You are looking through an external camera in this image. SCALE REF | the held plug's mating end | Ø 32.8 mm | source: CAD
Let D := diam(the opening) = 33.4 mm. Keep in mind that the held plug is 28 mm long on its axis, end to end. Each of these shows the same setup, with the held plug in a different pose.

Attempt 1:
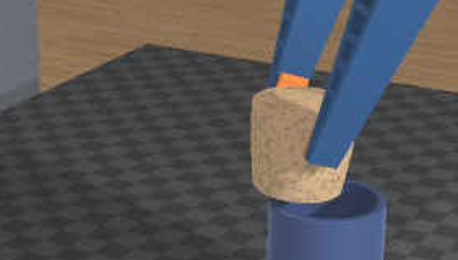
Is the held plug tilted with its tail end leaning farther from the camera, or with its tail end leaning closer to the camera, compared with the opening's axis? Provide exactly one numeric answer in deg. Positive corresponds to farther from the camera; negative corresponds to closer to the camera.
-2
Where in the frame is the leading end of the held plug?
(297, 183)
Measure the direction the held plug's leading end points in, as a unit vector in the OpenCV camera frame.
[-0.06, 0.91, 0.41]
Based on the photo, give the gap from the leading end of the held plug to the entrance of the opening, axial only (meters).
0.0036 m

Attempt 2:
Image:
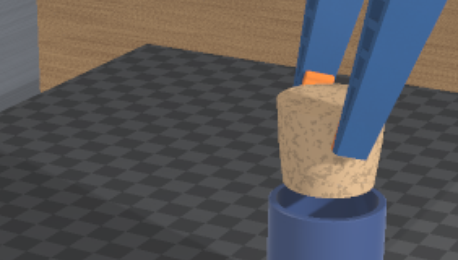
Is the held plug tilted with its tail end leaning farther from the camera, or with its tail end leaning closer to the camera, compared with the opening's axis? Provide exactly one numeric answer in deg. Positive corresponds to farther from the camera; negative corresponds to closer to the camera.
0
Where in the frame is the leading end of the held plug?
(328, 181)
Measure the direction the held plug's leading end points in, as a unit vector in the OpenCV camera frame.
[0.01, 0.93, 0.37]
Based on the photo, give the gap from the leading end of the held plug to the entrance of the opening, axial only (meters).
0.0061 m

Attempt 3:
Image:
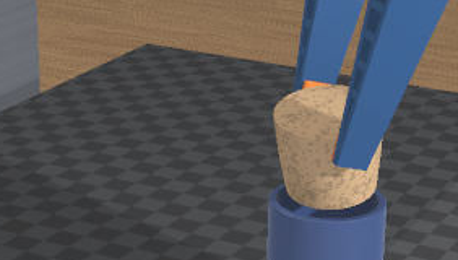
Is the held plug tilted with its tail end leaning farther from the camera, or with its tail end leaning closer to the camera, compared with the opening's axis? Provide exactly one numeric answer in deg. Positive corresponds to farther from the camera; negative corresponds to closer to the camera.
-11
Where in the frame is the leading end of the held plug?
(330, 184)
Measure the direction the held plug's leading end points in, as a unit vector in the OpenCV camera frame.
[0.10, 0.85, 0.52]
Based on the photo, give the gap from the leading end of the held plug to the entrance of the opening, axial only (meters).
0.0035 m

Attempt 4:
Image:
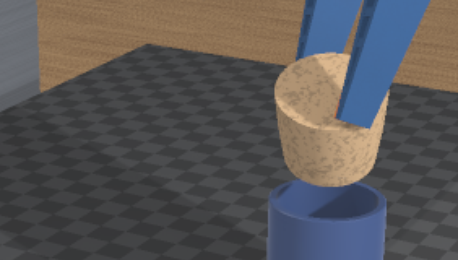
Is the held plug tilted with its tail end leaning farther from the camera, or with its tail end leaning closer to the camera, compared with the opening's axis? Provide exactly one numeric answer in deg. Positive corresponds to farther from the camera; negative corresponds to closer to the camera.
-25
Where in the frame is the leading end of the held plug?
(329, 153)
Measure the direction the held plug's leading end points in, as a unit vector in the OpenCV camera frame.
[0.08, 0.69, 0.72]
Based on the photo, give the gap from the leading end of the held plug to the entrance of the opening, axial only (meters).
0.0157 m

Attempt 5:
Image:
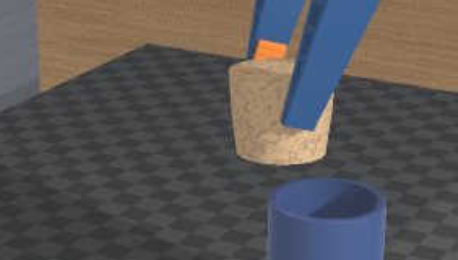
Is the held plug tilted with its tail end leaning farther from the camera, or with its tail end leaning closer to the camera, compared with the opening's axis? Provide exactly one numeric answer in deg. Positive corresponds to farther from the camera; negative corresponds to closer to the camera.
3
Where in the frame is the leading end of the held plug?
(280, 151)
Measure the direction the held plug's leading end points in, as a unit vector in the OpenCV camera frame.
[0.02, 0.95, 0.31]
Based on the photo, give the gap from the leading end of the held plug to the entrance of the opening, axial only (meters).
0.0117 m
